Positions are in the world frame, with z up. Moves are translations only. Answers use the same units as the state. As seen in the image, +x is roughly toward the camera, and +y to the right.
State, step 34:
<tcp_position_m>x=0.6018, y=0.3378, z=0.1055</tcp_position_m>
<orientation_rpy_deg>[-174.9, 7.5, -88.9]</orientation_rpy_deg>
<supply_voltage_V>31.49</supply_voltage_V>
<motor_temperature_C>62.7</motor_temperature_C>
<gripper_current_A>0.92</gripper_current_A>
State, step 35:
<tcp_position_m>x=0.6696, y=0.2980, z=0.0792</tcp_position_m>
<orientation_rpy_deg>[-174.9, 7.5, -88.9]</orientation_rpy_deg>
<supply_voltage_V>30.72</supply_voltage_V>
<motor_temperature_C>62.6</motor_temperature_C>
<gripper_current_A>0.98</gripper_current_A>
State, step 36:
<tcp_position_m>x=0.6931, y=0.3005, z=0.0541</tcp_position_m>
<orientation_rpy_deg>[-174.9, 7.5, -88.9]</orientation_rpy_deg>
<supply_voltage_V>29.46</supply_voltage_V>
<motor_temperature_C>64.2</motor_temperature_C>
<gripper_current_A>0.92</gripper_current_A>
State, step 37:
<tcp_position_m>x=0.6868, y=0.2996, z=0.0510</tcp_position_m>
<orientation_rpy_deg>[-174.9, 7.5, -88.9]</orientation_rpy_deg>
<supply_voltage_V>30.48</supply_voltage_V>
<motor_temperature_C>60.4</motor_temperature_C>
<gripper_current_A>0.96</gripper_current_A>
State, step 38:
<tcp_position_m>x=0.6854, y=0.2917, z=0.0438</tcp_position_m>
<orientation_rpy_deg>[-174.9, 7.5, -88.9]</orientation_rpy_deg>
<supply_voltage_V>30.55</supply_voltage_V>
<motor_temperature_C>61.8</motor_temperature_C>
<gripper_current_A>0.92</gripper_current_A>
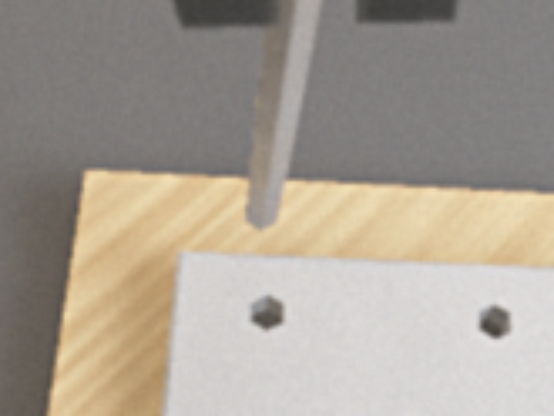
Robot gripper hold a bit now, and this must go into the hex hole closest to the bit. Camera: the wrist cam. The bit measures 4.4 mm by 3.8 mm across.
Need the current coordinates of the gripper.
x=0.6854, y=0.2917, z=0.0438
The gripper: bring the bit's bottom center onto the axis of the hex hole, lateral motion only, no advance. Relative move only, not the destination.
x=0.0089, y=0.0015, z=0.0000
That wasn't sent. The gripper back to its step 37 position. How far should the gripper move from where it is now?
x=0.0014, y=0.0079, z=0.0072
